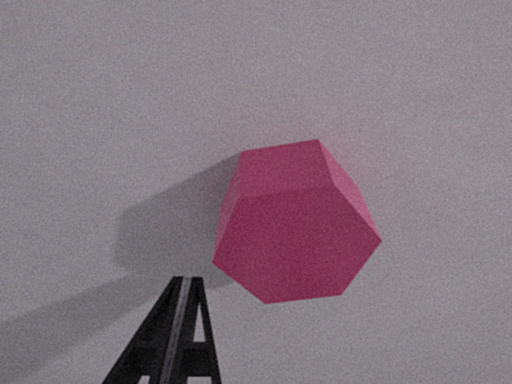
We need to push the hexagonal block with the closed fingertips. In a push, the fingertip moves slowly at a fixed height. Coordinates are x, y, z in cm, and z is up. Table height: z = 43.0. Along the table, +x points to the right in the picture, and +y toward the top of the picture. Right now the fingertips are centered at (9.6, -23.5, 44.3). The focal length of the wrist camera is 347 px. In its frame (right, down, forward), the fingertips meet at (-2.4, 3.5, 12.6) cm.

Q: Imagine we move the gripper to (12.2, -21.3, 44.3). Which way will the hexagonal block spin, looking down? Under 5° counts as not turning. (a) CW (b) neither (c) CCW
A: b
